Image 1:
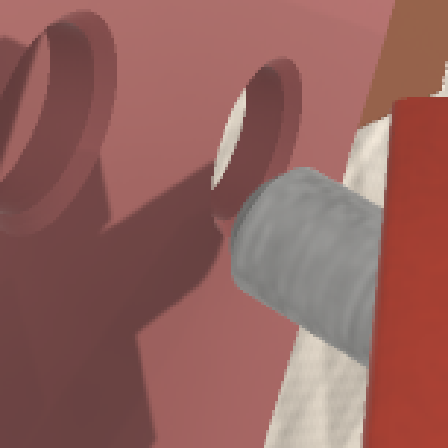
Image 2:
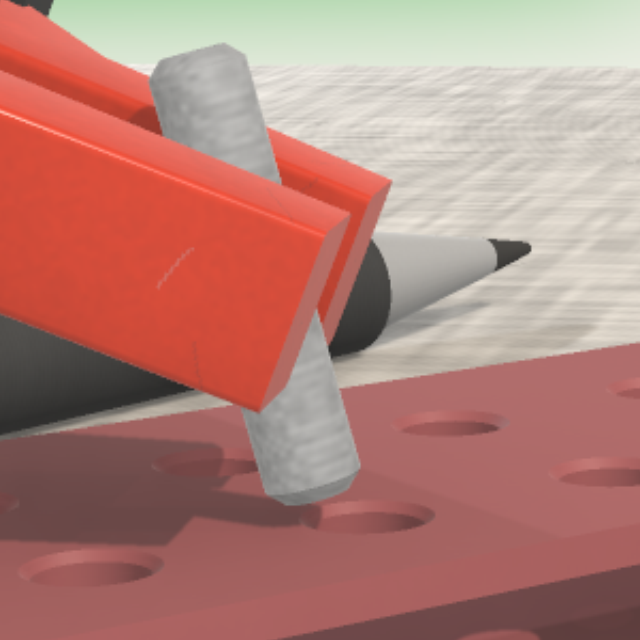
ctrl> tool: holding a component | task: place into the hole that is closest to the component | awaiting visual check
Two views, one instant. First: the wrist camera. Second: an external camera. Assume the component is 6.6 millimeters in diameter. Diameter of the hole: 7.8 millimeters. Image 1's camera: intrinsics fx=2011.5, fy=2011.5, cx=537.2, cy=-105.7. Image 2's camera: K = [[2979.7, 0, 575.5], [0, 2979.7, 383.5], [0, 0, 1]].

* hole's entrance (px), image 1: [258, 147]
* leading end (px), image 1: [261, 219]
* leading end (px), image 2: [317, 495]
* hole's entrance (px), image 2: [367, 516]
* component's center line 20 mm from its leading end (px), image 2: [236, 208]
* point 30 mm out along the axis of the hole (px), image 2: [355, 72]
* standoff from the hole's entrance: 2 mm
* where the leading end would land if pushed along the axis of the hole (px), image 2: [318, 520]
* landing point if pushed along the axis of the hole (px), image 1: [230, 208]
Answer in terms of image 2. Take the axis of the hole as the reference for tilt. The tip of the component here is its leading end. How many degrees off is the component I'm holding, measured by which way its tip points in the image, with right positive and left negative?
13.8°
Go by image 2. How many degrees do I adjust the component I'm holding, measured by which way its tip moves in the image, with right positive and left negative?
-13.8°
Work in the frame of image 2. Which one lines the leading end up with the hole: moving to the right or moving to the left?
right
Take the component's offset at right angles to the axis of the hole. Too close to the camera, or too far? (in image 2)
Too close.
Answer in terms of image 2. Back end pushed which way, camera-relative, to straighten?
Toward the camera.
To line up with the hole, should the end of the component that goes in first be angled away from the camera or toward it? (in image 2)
away
